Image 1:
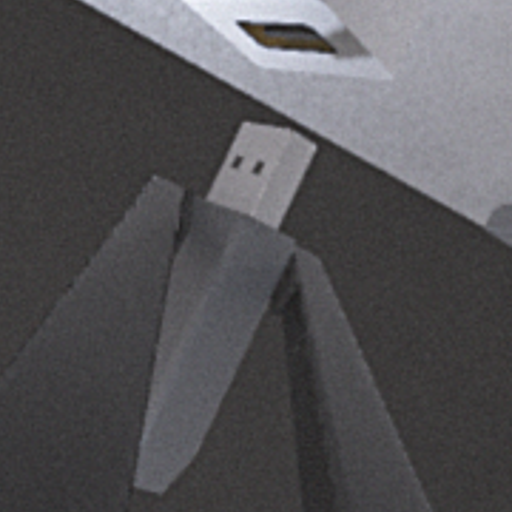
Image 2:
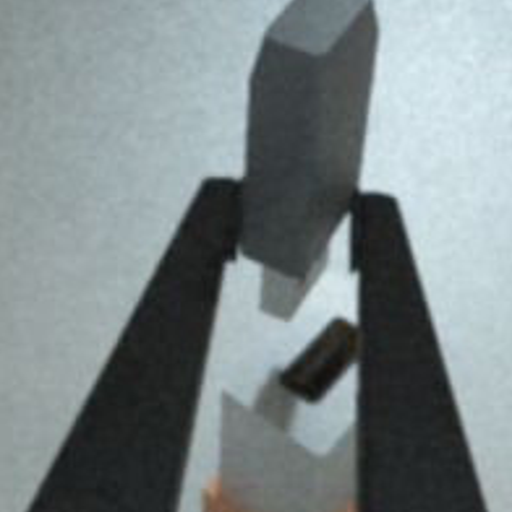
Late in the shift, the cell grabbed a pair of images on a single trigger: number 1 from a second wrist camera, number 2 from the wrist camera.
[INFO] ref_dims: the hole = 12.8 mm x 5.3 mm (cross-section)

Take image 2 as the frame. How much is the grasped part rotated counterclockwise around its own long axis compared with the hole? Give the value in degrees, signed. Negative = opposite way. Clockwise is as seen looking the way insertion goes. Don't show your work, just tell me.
11

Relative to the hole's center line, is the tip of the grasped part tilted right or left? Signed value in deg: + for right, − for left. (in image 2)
0

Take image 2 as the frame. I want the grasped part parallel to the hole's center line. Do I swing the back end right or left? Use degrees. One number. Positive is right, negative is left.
0

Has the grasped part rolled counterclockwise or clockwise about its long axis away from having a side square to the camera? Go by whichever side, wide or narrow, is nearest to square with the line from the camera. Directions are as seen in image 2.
Clockwise

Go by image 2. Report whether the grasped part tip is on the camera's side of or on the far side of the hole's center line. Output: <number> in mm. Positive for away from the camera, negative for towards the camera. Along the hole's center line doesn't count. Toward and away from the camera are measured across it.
4.2

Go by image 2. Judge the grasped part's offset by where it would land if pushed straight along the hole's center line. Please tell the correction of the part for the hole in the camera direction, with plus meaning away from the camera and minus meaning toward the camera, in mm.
-4.2 mm

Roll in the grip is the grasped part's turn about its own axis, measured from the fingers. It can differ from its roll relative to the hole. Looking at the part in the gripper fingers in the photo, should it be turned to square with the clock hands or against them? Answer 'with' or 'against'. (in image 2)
against

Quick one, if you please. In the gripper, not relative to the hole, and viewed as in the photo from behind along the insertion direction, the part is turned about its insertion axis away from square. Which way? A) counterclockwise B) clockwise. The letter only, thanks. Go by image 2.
B

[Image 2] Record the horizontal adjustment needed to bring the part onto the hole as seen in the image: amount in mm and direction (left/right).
5.5 mm right

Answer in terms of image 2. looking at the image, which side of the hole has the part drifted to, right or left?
left

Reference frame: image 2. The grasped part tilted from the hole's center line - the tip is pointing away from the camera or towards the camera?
Towards

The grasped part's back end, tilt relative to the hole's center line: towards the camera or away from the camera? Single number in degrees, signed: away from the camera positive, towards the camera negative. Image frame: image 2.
5
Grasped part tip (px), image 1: (279, 133)
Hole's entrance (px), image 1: (284, 36)
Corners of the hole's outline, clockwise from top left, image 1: (238, 23), (309, 26), (333, 51), (262, 45)
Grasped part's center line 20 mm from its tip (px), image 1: (212, 271)
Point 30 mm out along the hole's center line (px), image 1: (181, 251)
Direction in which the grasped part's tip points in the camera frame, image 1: [0.43, -0.90, 0.05]
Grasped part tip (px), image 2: (294, 287)
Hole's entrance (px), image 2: (326, 359)
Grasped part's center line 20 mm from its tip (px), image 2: (304, 182)
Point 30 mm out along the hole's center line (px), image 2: (345, 225)
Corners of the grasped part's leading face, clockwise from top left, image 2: (299, 251), (329, 264), (288, 324), (257, 311)
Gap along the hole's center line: 10.1 mm
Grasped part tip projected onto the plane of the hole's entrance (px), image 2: (289, 329)
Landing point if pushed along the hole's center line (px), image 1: (311, 65)
